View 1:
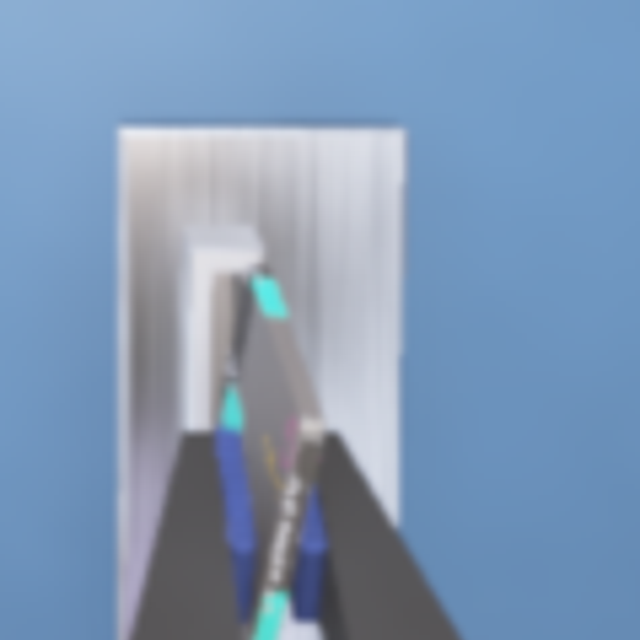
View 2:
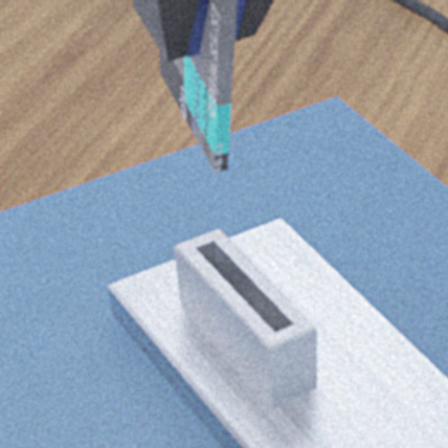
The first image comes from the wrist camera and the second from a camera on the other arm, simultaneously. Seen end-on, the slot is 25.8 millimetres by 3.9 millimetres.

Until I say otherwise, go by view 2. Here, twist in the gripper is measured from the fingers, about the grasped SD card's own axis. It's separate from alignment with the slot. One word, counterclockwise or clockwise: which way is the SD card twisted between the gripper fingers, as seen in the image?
clockwise
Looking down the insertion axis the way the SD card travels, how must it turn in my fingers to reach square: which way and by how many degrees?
Counterclockwise, 9 degrees
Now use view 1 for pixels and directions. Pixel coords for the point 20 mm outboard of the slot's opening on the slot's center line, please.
(245, 433)
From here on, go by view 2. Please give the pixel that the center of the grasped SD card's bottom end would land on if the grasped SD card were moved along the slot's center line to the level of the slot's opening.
(204, 259)
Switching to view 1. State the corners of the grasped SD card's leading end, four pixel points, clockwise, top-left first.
(247, 261), (267, 264), (223, 476), (203, 474)
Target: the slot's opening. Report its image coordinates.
(226, 374)
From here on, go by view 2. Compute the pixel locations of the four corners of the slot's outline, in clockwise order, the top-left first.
(194, 247), (214, 240), (295, 324), (274, 333)
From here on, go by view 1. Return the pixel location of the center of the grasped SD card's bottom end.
(235, 371)
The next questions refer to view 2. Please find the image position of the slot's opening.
(243, 284)
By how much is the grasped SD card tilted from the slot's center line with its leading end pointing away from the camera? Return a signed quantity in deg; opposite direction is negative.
7
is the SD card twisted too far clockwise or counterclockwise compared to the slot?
clockwise
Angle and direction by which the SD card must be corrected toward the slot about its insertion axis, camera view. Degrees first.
9° counterclockwise
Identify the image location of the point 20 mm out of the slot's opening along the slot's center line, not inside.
(237, 184)
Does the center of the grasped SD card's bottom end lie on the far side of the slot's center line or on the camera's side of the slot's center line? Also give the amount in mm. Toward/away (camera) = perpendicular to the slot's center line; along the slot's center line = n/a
Far side, 7.2 mm
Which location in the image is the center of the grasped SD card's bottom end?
(192, 120)
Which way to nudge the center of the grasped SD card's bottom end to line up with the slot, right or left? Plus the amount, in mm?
Right, 6.1 mm
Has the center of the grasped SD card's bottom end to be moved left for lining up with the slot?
No
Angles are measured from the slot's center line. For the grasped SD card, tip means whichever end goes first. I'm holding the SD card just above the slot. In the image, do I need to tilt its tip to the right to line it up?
Yes
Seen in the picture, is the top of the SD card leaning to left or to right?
right
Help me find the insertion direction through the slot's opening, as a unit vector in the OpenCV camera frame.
[-0.05, 0.69, 0.73]
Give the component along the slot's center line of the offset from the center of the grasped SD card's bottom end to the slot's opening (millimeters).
27.0 mm
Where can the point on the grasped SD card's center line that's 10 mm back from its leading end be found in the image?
(193, 66)
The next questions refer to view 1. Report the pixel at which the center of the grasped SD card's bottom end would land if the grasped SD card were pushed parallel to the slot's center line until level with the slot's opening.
(210, 300)
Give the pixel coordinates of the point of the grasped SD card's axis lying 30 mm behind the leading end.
(281, 539)
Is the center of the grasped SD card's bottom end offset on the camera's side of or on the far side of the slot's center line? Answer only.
Camera's side
